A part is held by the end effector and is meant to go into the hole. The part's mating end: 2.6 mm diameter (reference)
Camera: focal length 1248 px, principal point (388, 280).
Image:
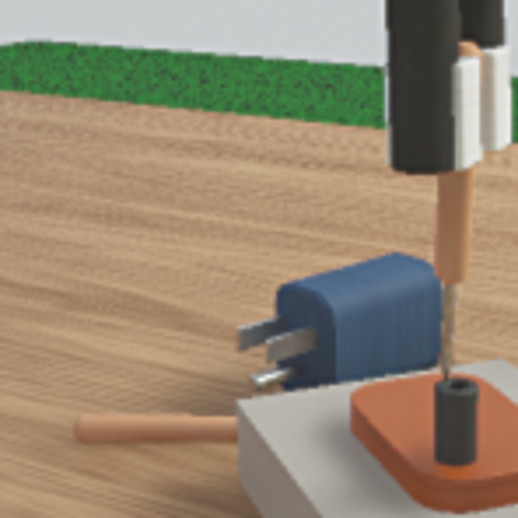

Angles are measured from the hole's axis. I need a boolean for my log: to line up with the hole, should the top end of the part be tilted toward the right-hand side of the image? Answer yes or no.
no
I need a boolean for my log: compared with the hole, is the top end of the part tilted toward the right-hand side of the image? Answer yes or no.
yes
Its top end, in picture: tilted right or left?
right
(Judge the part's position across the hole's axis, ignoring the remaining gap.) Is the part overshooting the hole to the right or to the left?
left
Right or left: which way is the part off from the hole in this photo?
It's off to the left.
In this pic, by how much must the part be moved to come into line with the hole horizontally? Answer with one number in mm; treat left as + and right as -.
-2 mm
